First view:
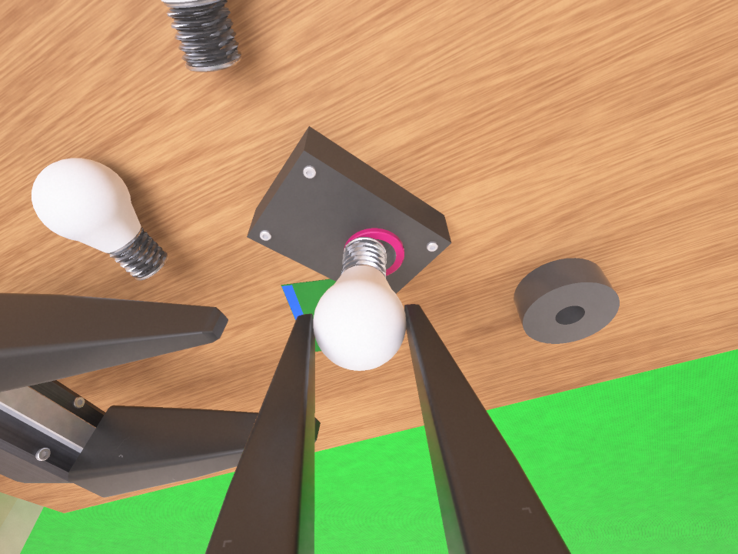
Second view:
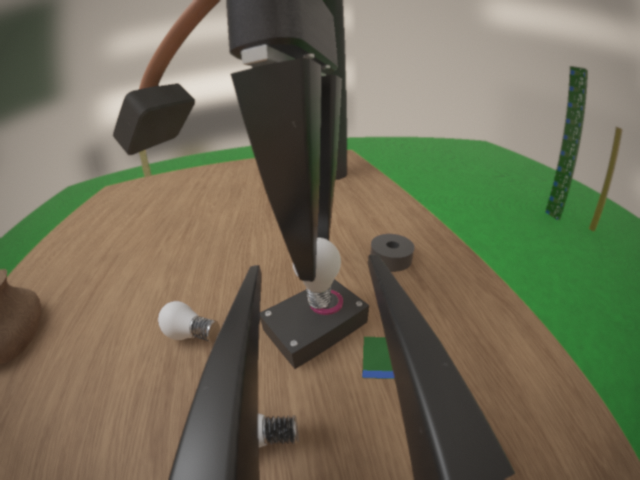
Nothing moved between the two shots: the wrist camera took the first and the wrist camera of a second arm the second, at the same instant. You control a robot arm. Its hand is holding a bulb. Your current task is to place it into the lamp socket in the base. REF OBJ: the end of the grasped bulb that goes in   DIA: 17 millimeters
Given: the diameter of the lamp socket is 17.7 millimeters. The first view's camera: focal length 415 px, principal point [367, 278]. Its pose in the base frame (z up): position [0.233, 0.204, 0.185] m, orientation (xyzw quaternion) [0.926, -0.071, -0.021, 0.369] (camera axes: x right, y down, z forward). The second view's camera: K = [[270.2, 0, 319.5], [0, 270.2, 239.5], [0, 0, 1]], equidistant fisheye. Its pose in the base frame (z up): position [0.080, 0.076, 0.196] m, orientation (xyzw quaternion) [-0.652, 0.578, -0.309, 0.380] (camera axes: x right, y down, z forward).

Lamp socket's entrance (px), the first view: [374, 256]
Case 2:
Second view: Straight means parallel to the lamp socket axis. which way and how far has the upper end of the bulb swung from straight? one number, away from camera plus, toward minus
-3°
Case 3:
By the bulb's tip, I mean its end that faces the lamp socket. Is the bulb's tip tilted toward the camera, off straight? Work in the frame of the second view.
No.
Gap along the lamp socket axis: 2.2 mm
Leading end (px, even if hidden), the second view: [319, 300]
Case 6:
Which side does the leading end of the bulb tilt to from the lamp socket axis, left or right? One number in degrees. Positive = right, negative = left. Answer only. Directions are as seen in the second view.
1
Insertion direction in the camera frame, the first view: [-0.01, -0.69, 0.73]
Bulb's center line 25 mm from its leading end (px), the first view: [361, 298]
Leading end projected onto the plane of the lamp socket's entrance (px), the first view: [365, 249]
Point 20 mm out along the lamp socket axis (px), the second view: [325, 279]
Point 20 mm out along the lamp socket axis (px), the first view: [375, 292]
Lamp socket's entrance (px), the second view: [326, 300]
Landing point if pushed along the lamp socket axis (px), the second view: [319, 302]
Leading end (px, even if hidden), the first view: [365, 252]
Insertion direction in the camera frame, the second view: [0.04, 0.85, 0.52]
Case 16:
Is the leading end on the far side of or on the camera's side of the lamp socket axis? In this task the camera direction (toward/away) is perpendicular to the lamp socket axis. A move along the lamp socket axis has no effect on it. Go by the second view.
Camera's side
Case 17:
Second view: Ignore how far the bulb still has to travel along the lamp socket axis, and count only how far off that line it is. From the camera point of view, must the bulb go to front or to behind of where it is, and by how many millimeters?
To behind, 2.2 mm
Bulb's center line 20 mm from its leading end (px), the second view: [318, 280]
